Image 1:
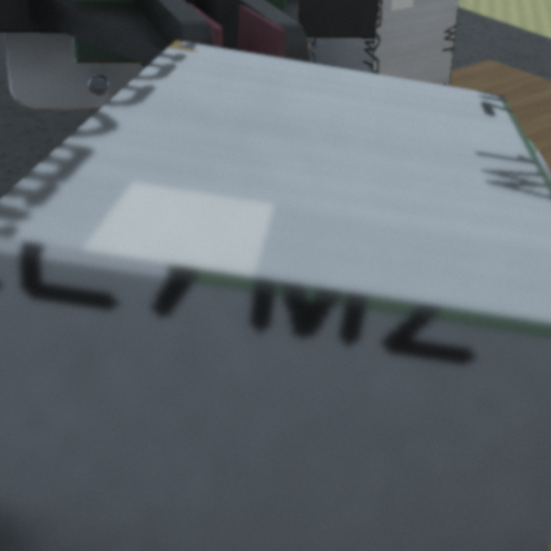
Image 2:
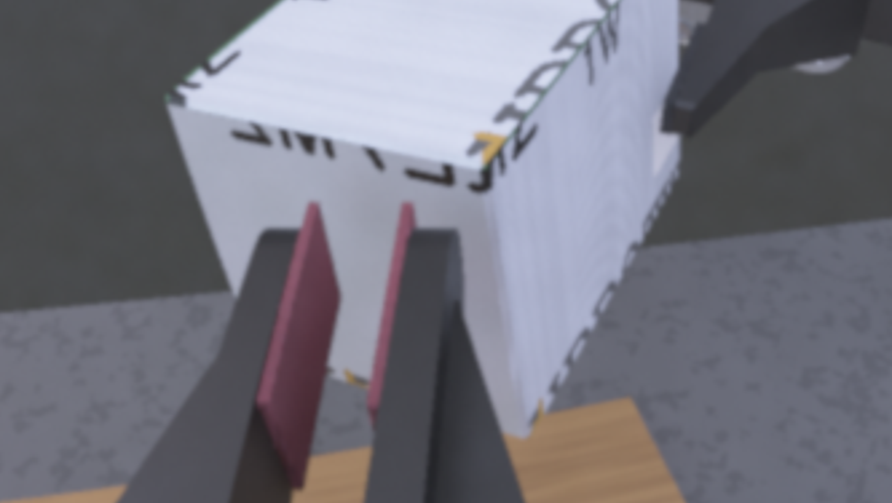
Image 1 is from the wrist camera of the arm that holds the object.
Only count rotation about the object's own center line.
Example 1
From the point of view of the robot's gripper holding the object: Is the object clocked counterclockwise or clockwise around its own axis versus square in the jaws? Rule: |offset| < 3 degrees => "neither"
clockwise
